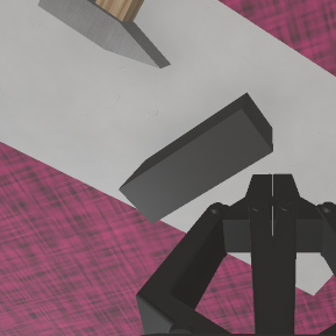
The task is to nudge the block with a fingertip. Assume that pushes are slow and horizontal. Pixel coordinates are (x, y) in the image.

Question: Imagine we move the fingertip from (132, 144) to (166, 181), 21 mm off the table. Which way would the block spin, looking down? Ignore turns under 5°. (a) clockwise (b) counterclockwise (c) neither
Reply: b
